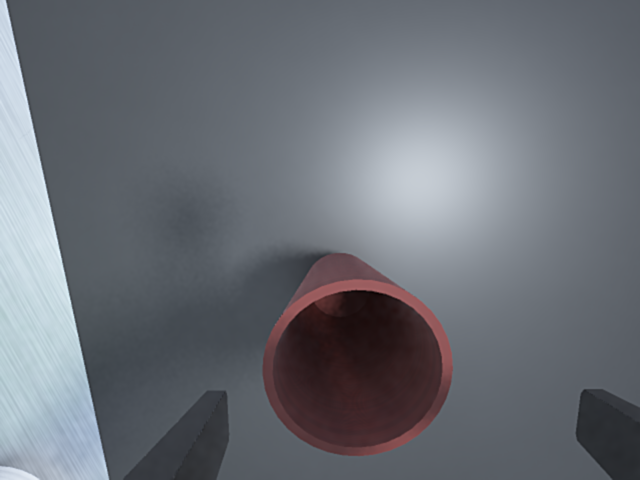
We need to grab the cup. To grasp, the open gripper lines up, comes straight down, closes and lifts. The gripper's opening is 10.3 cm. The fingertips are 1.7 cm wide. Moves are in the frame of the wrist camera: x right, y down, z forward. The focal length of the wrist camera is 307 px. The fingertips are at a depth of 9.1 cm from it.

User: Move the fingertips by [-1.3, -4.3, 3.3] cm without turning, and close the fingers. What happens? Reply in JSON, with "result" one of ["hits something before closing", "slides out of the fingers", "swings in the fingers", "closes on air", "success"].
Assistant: {"result": "slides out of the fingers"}
